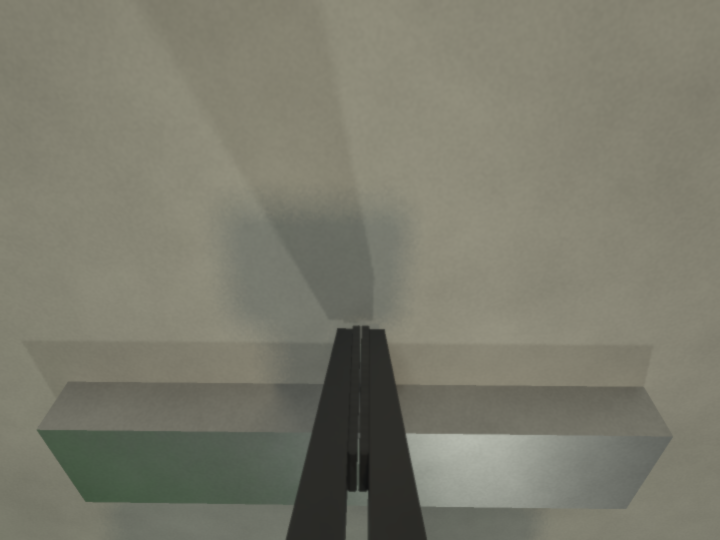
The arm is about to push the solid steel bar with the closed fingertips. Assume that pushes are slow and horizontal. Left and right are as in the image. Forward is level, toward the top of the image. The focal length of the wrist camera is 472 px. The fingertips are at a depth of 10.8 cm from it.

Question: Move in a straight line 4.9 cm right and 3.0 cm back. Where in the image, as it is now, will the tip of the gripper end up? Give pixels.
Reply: (545, 427)

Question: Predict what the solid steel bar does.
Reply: It slides, and turns clockwise by about 10° (seen from above).
